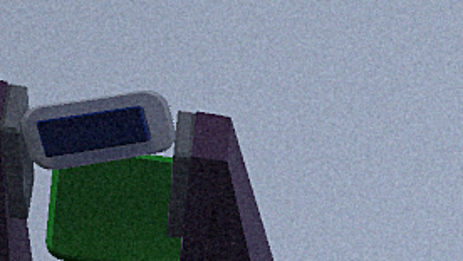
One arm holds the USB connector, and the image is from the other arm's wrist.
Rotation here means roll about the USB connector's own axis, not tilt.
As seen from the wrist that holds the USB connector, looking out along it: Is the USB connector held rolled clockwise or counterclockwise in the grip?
clockwise

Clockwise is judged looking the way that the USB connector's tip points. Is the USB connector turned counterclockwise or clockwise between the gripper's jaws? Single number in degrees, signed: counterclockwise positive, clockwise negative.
-19
